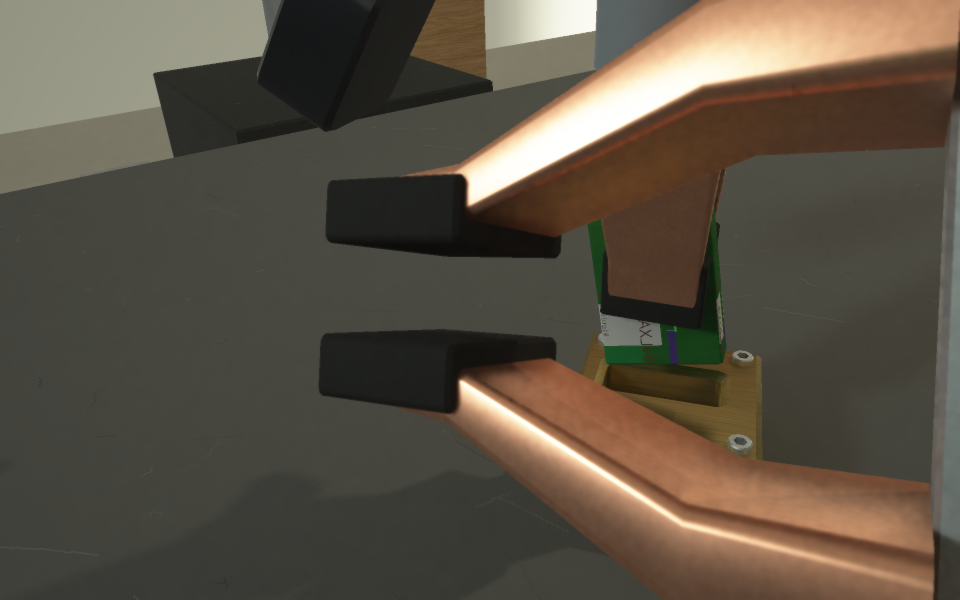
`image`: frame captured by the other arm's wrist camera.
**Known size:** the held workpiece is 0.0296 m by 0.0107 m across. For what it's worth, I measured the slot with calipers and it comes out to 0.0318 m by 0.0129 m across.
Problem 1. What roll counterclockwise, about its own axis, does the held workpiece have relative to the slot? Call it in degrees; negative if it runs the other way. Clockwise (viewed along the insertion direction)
-3.5
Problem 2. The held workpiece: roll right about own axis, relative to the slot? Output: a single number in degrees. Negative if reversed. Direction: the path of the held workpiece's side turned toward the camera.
-3.5
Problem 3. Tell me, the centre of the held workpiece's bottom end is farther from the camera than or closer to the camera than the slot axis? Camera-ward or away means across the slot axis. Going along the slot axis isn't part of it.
closer
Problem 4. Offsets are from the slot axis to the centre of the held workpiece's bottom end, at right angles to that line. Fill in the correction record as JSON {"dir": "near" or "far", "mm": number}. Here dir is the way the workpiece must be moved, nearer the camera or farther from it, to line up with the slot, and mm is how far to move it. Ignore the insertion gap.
{"dir": "far", "mm": 5.8}
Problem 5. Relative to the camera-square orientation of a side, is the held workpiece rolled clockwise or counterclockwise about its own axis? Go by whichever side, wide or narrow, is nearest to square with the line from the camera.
clockwise
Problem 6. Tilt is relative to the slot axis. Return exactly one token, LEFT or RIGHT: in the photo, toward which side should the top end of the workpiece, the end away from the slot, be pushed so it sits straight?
RIGHT
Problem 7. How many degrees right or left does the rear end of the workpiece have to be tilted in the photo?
11.2° right.
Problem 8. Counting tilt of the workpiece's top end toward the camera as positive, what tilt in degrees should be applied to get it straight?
10.5°
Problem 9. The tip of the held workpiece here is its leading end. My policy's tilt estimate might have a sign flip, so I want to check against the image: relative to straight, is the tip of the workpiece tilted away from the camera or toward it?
The tip is tilted toward the camera.
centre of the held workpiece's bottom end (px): (665, 356)
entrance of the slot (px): (662, 379)
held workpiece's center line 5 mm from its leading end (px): (663, 339)
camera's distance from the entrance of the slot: 21.0 cm
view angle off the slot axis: 54.5 deg
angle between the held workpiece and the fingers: 15.3 deg
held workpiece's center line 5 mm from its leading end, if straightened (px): (667, 340)
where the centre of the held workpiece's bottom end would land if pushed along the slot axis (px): (662, 392)
